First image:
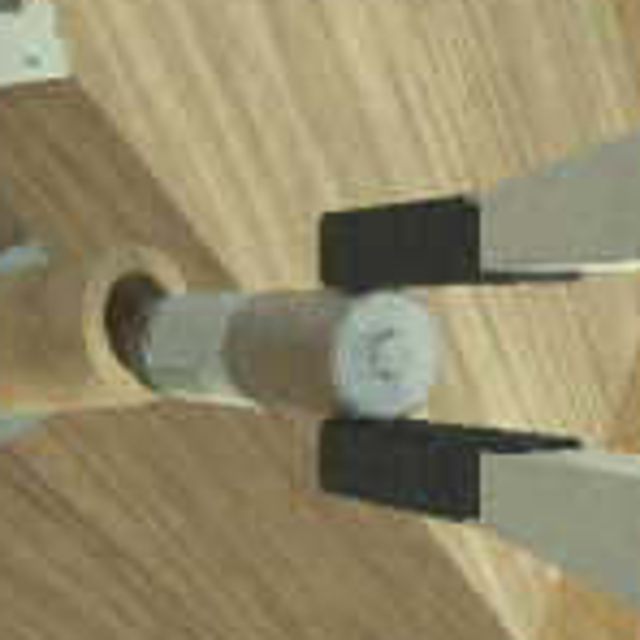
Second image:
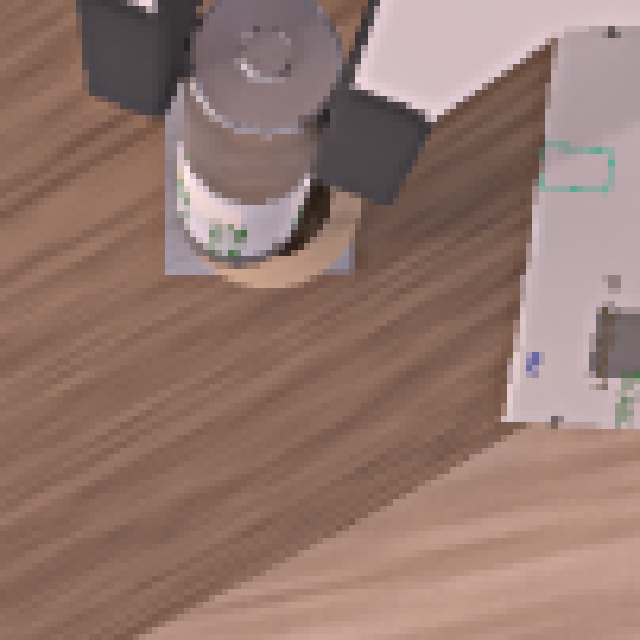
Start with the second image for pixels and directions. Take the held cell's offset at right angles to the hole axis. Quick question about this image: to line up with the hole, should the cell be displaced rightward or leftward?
It should be displaced rightward.

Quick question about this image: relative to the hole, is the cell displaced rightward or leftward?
It's displaced leftward.

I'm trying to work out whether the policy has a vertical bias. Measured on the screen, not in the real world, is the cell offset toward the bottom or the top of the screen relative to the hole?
Bottom

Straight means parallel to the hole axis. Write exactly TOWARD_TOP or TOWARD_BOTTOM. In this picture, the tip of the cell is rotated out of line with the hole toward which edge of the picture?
TOWARD_BOTTOM
